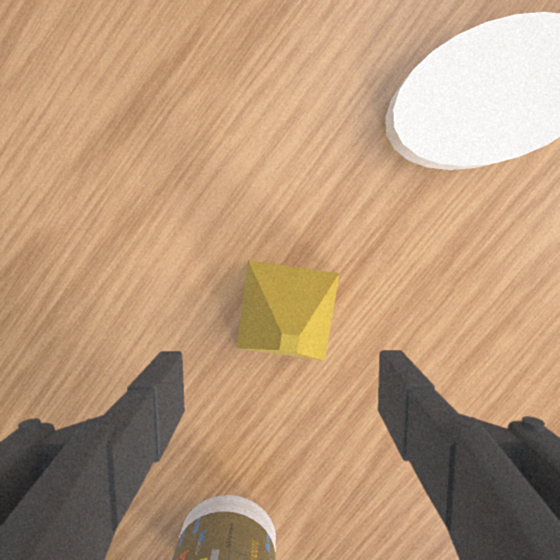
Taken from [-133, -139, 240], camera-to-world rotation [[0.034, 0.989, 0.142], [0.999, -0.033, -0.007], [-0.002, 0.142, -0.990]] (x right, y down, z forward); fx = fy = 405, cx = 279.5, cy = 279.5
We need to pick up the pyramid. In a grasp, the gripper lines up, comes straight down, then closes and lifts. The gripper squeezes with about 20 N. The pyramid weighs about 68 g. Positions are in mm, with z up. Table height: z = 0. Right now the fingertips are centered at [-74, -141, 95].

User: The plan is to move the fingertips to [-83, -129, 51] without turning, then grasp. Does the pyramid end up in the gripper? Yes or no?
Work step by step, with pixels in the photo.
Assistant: Open fingertips: [228, 326] and [380, 325]
Their height above the table: 51 mm
Way in: clear.
The fingers overlap it by 13 mm from their tips.
Width at the pads: 18 mm
Once gripped, the pads press on it about 20° from head-on.
Weight: about 68 g
Center of mass: [287, 318], 1 mm horizontally from the middle of where it's gripped
The pads can hold that.
Answer: Yes

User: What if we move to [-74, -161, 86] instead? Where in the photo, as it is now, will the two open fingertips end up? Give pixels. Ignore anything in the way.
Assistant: [138, 375] and [322, 374]

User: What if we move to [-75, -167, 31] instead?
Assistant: [163, 334] and [300, 333]

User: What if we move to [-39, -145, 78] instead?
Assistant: [188, 443] and [358, 442]

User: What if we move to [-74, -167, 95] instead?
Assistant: [113, 384] and [307, 383]

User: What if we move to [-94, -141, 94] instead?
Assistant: [181, 328] and [377, 327]

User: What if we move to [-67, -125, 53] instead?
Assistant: [238, 359] and [390, 358]

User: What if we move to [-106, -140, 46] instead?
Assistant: [204, 278] and [355, 277]
